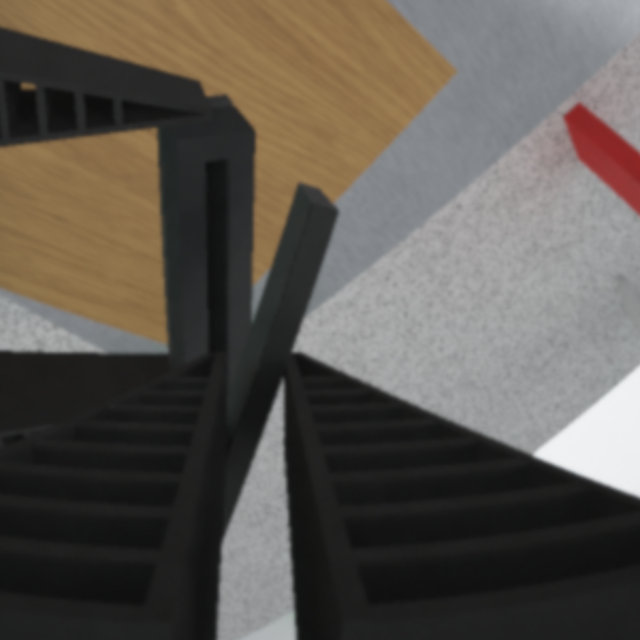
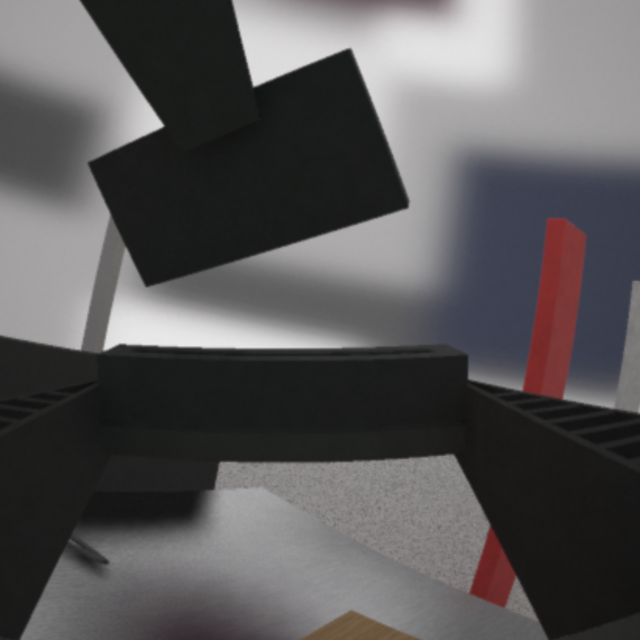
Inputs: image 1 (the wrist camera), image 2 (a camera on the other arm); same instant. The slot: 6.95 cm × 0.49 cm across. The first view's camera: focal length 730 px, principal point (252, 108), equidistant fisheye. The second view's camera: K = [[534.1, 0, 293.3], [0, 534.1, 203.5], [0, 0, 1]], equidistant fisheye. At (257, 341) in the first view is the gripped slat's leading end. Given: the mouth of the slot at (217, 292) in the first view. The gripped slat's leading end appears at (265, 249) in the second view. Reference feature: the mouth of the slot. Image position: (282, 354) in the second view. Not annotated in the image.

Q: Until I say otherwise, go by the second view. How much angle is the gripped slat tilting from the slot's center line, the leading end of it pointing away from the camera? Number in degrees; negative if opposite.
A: +18

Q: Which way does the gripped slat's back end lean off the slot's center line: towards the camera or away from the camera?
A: Towards

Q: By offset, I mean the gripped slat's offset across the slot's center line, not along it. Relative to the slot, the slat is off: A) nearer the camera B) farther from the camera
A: B

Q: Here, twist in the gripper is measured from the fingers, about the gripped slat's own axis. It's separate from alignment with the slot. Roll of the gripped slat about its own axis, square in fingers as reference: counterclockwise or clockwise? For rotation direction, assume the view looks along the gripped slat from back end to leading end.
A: Clockwise

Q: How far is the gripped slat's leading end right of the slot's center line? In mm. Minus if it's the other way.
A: -3.9

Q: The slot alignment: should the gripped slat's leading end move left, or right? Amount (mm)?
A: Right, 3.9 mm

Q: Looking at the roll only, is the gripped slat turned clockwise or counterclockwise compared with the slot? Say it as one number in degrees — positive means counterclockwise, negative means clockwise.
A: -20

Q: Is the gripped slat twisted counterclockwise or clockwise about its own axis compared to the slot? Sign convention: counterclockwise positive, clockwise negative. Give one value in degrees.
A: -20

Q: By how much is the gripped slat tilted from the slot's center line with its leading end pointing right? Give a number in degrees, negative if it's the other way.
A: +23

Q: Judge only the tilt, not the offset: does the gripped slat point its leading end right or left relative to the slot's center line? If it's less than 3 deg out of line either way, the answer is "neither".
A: Right
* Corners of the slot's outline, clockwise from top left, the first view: (205, 162), (228, 160), (227, 394), (209, 397)
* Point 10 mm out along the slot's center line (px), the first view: (229, 317)
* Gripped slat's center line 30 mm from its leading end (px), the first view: (258, 394)
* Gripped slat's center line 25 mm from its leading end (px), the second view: (222, 149)
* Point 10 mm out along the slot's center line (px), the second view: (282, 310)
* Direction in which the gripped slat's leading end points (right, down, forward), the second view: [0.38, 0.90, 0.20]
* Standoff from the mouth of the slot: 23.9 mm
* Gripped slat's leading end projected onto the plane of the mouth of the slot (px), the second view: (265, 352)
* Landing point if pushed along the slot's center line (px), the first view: (225, 277)

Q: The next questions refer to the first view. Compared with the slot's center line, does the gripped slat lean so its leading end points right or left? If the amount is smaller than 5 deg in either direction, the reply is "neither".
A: Right

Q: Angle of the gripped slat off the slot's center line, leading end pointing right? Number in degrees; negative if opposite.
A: +8
